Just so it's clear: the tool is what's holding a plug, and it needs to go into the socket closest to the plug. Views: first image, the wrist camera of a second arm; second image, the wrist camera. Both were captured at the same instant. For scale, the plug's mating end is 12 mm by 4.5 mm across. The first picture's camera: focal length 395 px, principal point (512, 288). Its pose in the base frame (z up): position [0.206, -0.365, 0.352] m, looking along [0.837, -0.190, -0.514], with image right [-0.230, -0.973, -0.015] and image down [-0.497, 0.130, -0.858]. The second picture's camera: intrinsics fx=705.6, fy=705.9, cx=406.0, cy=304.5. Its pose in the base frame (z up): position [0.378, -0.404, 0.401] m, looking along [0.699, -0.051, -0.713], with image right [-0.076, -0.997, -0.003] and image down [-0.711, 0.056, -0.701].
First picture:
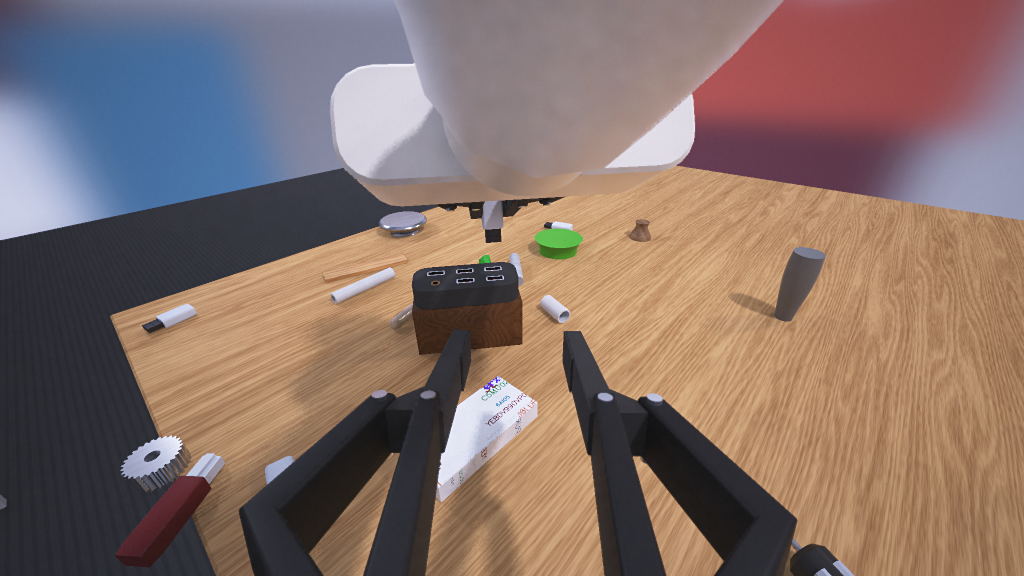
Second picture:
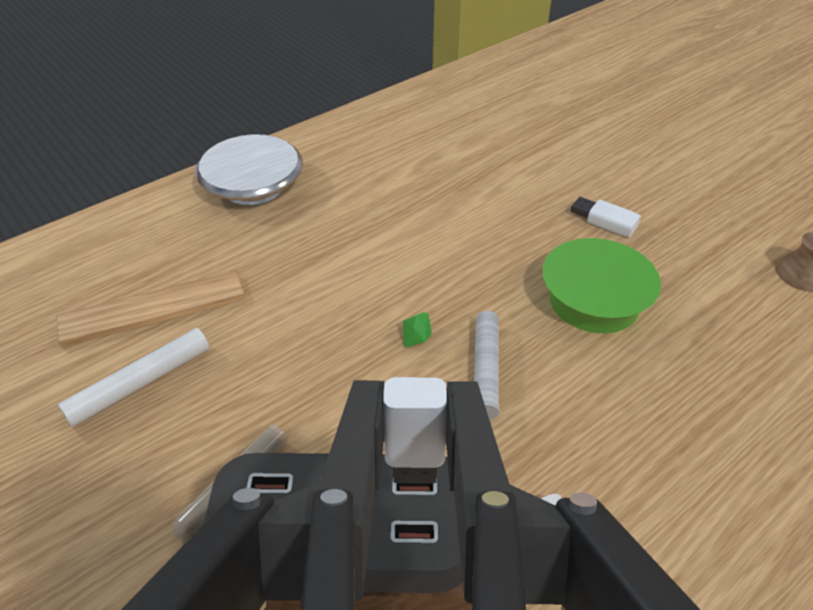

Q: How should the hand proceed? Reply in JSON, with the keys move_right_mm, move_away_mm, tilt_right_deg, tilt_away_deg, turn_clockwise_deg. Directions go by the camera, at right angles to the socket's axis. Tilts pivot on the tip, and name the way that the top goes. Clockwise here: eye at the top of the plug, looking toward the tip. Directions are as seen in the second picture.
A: {"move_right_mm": 0.0, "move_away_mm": -0.1, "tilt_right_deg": 0, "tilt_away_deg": 0, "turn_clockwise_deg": 0}
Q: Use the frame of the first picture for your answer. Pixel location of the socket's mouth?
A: (495, 278)
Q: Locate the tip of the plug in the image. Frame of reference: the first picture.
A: (493, 241)
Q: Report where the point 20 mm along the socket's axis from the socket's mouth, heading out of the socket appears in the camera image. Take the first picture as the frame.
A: (494, 255)
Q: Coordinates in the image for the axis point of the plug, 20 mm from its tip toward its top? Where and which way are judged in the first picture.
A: (492, 216)
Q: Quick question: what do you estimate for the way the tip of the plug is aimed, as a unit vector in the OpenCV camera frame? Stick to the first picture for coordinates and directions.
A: [0.02, 0.86, 0.51]
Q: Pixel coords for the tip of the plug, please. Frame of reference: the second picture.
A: (415, 476)
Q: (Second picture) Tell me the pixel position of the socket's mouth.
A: (414, 531)
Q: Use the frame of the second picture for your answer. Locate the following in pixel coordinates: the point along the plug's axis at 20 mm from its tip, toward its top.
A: (415, 435)
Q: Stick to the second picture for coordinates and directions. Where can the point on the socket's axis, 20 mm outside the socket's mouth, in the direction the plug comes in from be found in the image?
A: (414, 499)
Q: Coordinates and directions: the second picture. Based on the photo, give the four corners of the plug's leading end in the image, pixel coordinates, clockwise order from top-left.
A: (393, 469), (436, 469), (436, 483), (393, 483)
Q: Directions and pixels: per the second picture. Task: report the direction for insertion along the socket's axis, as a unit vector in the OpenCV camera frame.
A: [0.00, 0.70, 0.71]
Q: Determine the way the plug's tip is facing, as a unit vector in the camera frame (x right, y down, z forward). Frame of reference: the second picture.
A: [0.01, 0.70, 0.71]
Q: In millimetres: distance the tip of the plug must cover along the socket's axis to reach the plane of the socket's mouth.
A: 32.3 mm
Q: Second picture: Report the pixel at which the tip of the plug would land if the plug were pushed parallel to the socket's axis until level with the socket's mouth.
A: (414, 531)
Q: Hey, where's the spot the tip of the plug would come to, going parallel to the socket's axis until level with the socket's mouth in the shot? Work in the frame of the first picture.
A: (494, 278)
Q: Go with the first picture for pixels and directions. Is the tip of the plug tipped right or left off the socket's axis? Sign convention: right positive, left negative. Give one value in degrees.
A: 0
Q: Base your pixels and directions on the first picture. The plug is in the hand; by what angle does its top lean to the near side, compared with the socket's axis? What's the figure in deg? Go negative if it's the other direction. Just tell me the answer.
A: 0
